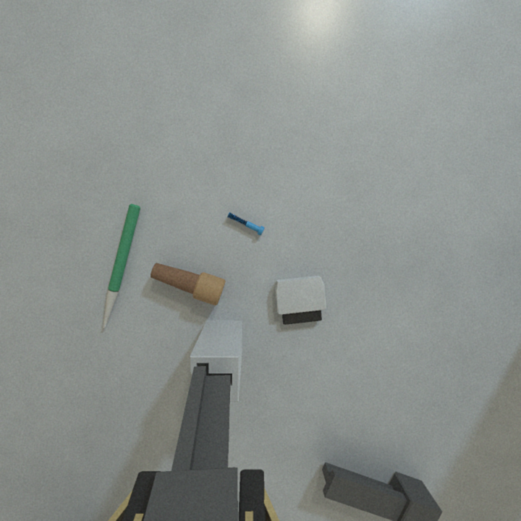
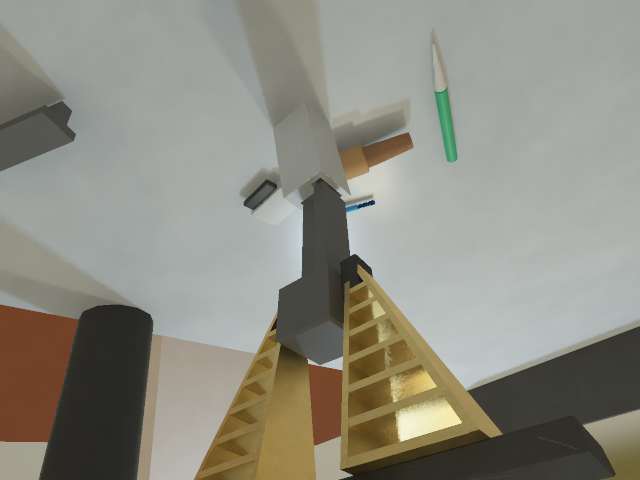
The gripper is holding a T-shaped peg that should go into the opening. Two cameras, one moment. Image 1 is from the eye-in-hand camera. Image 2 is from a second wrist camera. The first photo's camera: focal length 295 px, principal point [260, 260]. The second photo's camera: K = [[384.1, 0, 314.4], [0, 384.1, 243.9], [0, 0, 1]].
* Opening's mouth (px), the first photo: [214, 379]
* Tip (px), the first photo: [212, 381]
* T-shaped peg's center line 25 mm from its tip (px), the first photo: [208, 421]
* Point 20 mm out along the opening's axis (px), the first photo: [208, 403]
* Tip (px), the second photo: [320, 200]
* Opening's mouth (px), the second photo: [317, 196]
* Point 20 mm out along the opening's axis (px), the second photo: [324, 227]
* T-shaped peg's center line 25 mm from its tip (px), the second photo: [321, 236]
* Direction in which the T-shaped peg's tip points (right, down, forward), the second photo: [-0.01, -0.73, 0.69]
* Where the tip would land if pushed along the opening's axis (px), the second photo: [319, 196]
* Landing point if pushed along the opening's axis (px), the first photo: [213, 378]
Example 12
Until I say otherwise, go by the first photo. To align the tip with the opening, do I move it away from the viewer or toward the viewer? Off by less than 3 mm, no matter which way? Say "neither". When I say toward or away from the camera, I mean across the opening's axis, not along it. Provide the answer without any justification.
neither
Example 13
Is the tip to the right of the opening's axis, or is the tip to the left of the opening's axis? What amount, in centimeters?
0.07 cm left
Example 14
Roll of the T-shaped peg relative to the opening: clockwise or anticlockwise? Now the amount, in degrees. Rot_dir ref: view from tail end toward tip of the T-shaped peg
0°
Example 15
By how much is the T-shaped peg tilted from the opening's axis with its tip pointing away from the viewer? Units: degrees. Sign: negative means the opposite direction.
-9
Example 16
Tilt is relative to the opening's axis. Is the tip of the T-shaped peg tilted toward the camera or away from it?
toward
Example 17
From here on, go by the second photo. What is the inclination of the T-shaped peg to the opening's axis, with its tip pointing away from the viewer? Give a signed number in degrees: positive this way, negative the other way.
+7
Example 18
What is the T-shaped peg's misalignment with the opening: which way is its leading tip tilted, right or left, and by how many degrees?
Right, 7 degrees
